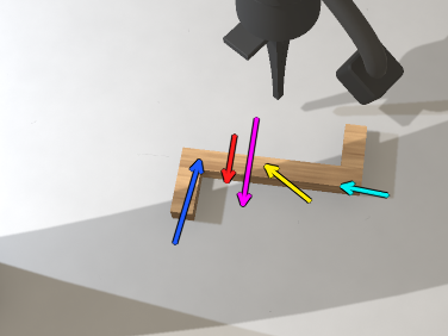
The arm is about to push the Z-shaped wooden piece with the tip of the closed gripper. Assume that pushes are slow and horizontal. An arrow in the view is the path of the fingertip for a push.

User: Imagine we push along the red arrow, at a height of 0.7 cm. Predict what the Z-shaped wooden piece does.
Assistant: It slides, and turns counterclockwise by about 15° (seen from above).
